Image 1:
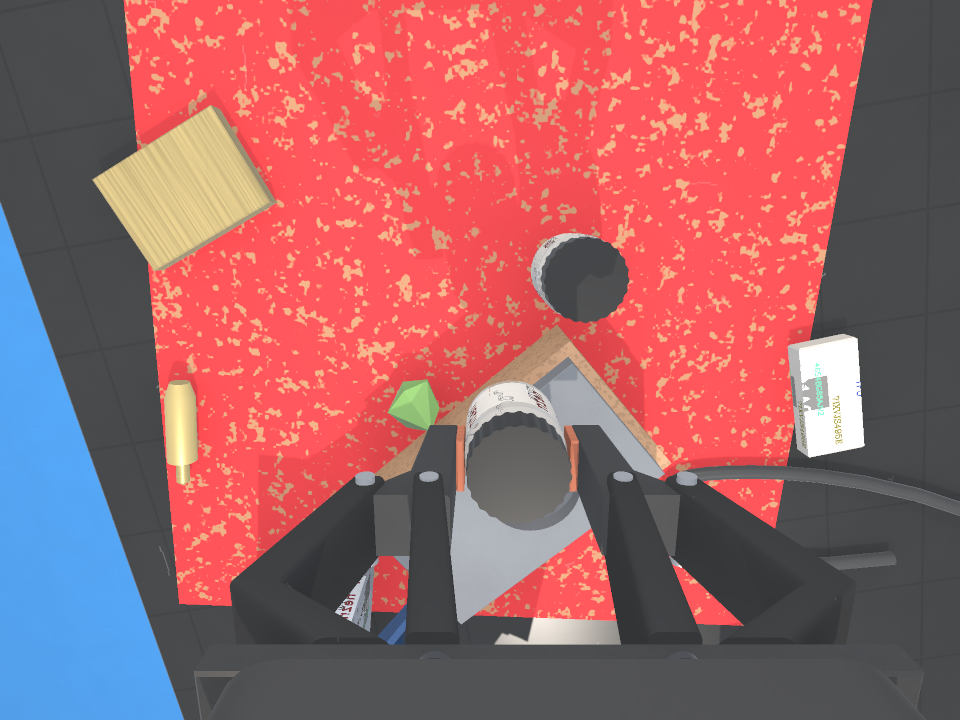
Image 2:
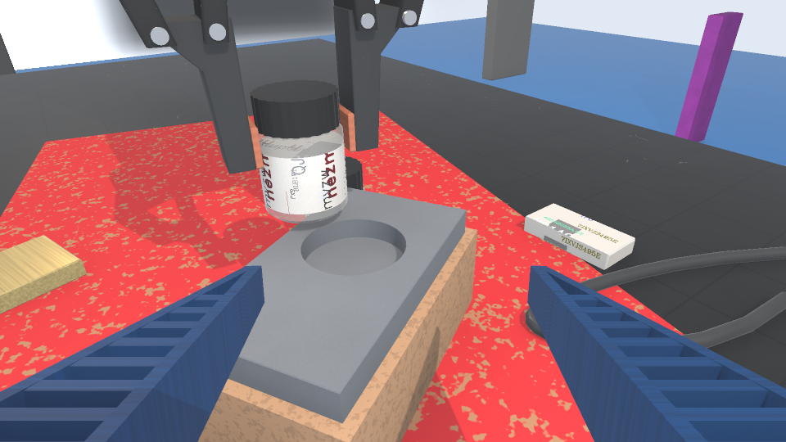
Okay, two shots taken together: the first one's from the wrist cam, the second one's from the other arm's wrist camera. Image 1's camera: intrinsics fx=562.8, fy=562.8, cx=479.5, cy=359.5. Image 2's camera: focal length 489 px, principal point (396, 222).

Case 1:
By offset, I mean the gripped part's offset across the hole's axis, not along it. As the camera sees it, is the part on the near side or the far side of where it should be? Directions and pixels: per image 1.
the near side

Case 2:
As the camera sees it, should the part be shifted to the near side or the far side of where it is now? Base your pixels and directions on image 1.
the far side

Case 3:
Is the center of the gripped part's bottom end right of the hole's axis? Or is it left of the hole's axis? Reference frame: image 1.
Left
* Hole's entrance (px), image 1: (531, 486)
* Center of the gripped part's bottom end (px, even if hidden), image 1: (510, 421)
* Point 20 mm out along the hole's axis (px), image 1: (536, 512)
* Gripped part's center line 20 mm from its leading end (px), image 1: (513, 442)
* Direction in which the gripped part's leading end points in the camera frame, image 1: [0.00, -0.23, 0.97]
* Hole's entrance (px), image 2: (353, 244)
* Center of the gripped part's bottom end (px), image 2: (307, 206)
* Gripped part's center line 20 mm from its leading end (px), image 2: (302, 157)
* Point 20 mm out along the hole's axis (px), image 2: (350, 193)
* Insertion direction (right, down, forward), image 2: [0.01, 0.87, 0.49]
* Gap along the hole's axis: 4.6 mm
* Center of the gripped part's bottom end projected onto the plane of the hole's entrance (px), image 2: (308, 216)
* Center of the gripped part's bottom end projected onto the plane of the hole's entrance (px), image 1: (509, 416)

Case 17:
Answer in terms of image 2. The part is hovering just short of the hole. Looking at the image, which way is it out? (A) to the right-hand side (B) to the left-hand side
B
